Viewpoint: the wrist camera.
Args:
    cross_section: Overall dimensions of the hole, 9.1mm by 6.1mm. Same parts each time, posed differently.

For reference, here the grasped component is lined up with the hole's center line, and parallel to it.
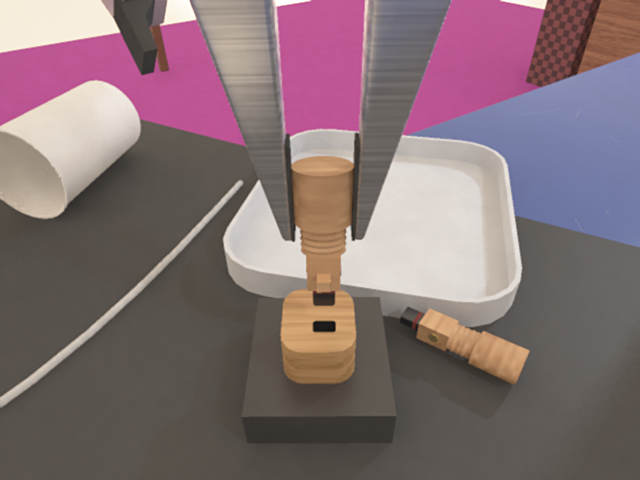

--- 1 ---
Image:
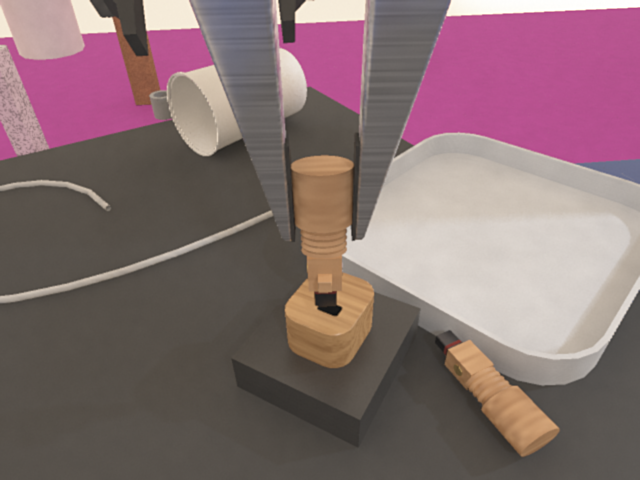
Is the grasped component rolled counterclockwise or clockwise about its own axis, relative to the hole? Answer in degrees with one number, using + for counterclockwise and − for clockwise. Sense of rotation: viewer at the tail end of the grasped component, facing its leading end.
29

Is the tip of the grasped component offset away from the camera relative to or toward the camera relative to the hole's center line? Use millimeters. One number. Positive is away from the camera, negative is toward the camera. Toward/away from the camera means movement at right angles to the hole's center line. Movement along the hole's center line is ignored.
-5.0

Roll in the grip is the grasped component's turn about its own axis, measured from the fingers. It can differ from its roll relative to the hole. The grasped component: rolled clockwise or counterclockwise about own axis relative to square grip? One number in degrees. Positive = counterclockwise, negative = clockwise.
0

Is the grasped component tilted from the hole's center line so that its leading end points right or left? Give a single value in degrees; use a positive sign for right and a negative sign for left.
0

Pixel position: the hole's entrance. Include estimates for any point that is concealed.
[329, 308]

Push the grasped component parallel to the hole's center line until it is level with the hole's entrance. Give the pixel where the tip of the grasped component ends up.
[325, 317]

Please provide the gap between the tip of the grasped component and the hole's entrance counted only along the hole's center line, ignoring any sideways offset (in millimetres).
8.8 mm
